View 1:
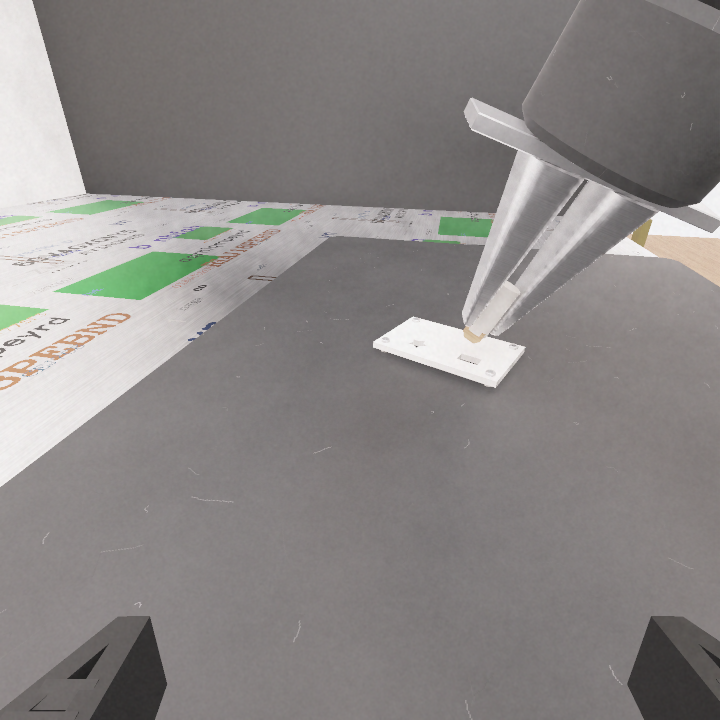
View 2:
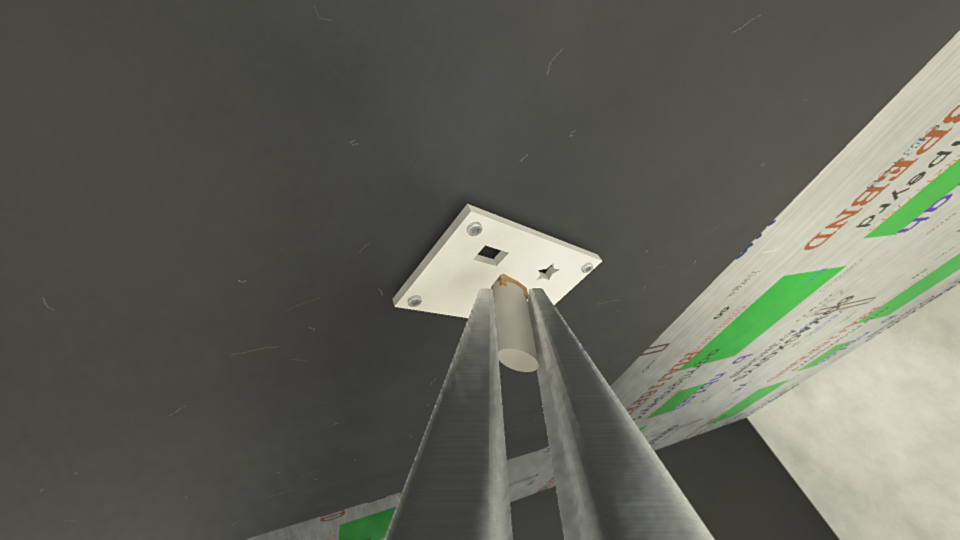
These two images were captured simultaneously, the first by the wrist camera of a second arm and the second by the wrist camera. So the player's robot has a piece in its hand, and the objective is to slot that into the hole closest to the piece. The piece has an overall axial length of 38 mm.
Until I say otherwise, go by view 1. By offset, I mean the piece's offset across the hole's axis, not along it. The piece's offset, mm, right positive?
-1.5 mm

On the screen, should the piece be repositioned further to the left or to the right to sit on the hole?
It should be repositioned further to the right.

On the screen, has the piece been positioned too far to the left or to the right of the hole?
It has been positioned too far to the left.

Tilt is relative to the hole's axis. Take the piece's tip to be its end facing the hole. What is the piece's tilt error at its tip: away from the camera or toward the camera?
The tip is off by 11° away from the camera.

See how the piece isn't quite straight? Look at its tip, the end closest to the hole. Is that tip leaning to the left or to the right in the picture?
Left

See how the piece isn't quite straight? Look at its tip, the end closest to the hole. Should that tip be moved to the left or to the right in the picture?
Right

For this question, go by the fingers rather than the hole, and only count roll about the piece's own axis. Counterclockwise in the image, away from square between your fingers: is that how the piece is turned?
No

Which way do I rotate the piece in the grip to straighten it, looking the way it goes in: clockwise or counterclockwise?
counterclockwise

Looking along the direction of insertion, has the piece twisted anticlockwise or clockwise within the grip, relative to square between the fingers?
clockwise
